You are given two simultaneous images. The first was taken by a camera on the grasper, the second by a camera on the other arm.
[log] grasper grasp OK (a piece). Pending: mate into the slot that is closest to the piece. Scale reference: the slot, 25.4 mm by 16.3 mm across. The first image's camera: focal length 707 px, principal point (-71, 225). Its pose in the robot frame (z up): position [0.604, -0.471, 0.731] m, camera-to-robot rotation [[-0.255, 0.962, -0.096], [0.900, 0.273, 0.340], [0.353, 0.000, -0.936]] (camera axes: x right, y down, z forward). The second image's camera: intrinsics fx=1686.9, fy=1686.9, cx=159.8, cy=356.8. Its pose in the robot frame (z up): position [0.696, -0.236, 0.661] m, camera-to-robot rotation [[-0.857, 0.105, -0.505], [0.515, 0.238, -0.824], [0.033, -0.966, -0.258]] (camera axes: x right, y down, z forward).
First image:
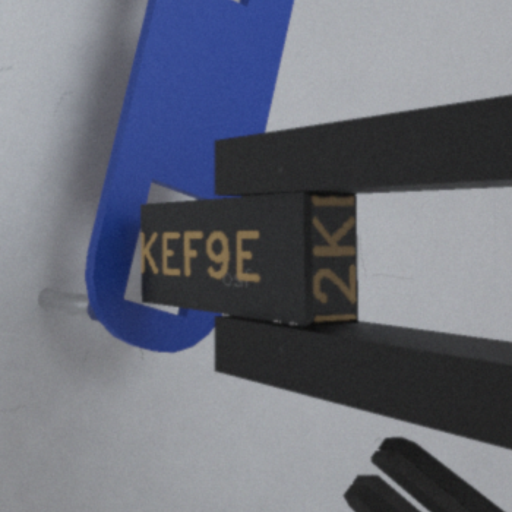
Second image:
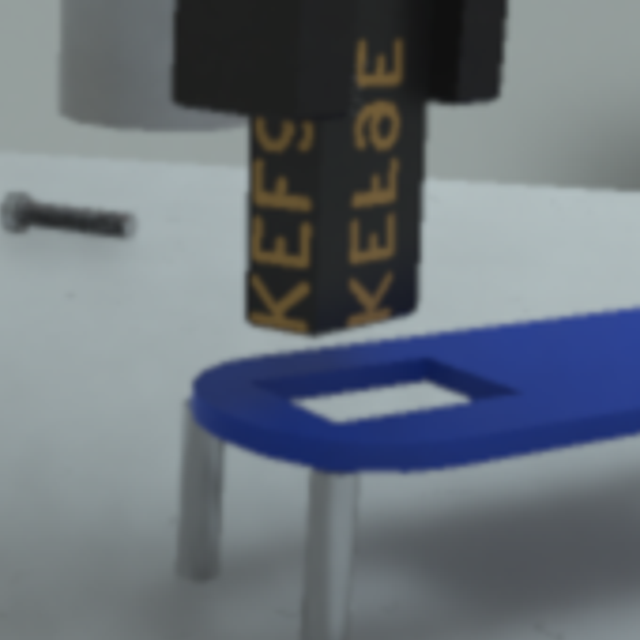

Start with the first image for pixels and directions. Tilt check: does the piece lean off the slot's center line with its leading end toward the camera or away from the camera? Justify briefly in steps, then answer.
Leading end at (160, 252)
30 mm back along its center line: (280, 256)
If it were straight, that would be at (287, 259)
The difference has a component of 6.7 px toward the camera
At about 4.88 px/mm, that's 6.7 / 4.88 = 1.4 mm
Its rear end leans asin(1.4 / 30) = 3° that way, so its leading end points away from the camera
So: away
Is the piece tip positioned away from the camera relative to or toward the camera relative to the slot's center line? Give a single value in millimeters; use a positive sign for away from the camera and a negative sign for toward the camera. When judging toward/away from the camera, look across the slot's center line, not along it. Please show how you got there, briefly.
The first image: leading end at (160, 252), slot at (169, 248)
The second image: leading end at (332, 321), slot at (385, 387)
Let g be the gap along the axis, d the offset away from the first image's camera, and s the offset downward in the first image
s ≈ 0.9 mm
In the first image it looks -1.7 mm out along the axis: 0.64 g + 0.77 d = -1.7
In the second image it looks 6.9 mm out along the axis: 0.96 g - 0.16 d - 0.21 s = 6.9
Solving: g = 6.2 mm, d = -7.3 mm
So: -7.3
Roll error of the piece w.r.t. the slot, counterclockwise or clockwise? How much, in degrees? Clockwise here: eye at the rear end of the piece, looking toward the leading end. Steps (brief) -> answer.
Across its leading end, its midline runs from (159, 208) to (160, 297)
Matched to the slot, that would run from (170, 209) to (150, 296)
So it's rolled about 16° counterclockwise
So: counterclockwise, 16°
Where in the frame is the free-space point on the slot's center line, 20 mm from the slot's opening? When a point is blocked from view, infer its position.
(243, 252)
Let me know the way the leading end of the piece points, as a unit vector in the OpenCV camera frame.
[-0.31, 0.02, 0.95]
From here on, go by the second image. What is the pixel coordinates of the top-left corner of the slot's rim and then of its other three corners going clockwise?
(247, 381), (427, 357), (524, 392), (336, 422)
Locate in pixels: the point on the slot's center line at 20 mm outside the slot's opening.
(398, 206)
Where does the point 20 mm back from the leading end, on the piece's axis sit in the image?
(339, 140)
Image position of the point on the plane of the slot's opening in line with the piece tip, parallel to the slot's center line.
(329, 374)
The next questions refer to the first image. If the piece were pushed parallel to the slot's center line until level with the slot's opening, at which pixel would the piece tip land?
(140, 251)
